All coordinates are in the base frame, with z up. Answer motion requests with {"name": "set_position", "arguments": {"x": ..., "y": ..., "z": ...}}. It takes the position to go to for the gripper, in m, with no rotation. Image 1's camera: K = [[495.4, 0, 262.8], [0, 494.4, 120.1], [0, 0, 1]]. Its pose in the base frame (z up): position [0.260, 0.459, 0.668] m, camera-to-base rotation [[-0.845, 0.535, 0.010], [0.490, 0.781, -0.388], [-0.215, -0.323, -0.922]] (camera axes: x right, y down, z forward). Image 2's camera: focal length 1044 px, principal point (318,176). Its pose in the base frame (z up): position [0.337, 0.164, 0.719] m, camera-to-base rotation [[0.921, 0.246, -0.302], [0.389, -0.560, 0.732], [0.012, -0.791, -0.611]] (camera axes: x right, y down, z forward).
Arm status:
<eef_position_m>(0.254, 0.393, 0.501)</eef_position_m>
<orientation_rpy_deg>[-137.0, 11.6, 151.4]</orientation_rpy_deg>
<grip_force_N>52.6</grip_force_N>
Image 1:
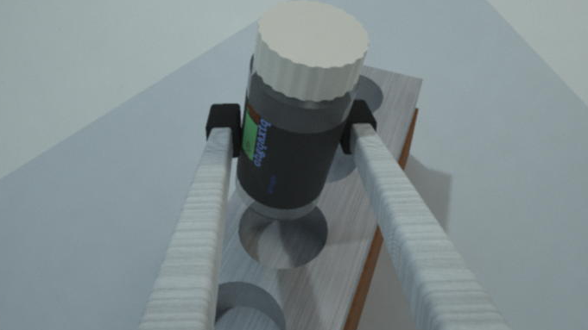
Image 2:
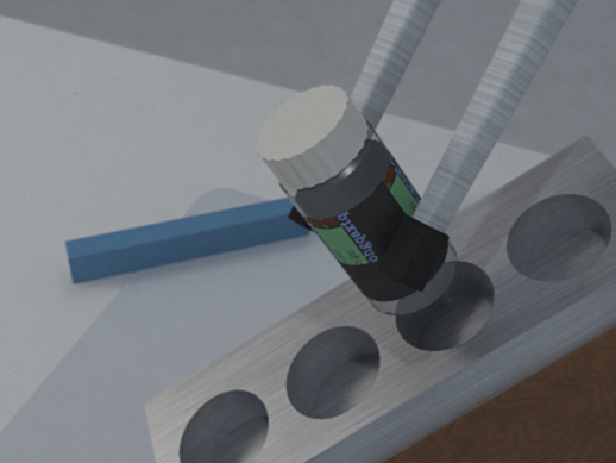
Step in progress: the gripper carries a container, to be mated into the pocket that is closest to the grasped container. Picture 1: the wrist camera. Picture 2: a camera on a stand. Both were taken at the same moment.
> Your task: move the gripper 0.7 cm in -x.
{"name": "set_position", "arguments": {"x": 0.247, "y": 0.393, "z": 0.501}}
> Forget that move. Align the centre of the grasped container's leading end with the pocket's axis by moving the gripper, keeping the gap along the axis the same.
{"name": "set_position", "arguments": {"x": 0.254, "y": 0.397, "z": 0.502}}
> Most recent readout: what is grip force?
52.6 N
